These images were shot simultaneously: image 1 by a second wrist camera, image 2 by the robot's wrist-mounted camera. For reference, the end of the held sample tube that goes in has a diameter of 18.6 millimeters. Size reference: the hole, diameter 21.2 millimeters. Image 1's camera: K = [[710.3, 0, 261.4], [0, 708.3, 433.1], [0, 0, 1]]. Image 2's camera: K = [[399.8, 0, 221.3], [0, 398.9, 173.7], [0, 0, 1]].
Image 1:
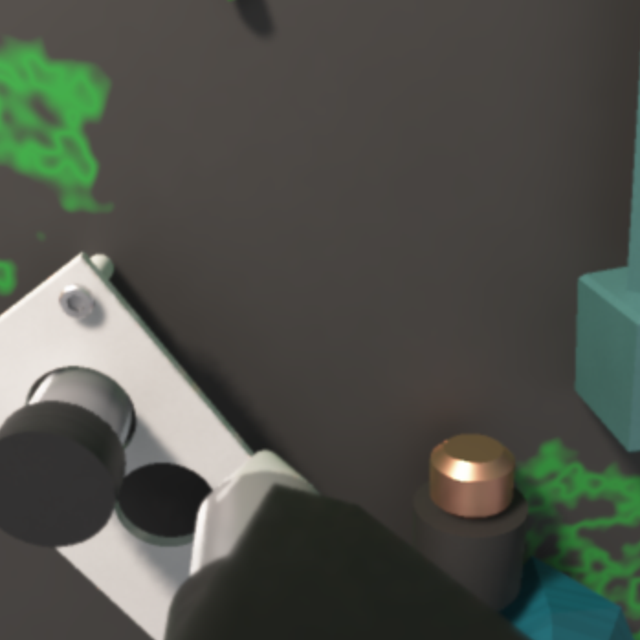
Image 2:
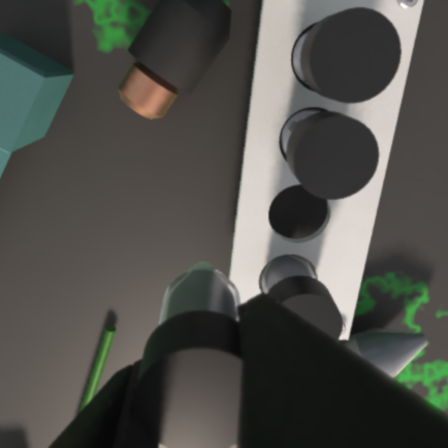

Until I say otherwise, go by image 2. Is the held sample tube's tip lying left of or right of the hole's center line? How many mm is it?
left, 32.8 mm
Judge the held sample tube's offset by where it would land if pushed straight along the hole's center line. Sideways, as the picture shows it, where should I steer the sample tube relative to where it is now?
Further right
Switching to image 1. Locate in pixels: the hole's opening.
(165, 506)
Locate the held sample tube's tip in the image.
(265, 463)
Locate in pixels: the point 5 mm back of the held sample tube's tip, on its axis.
(265, 481)
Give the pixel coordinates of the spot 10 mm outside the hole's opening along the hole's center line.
(159, 536)
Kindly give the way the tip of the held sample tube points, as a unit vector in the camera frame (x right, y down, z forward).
[0.00, -0.49, 0.87]
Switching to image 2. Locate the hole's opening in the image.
(299, 214)
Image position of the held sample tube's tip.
(203, 268)
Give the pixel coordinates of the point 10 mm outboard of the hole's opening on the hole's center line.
(306, 226)
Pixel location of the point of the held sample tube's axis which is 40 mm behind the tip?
(200, 378)
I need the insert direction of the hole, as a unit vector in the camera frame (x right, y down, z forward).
[-0.03, -0.28, 0.96]
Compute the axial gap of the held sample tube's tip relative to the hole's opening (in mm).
24.8 mm
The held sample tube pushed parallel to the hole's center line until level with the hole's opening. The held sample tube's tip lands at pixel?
(203, 232)
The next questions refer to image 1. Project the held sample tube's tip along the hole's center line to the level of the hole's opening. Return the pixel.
(265, 393)
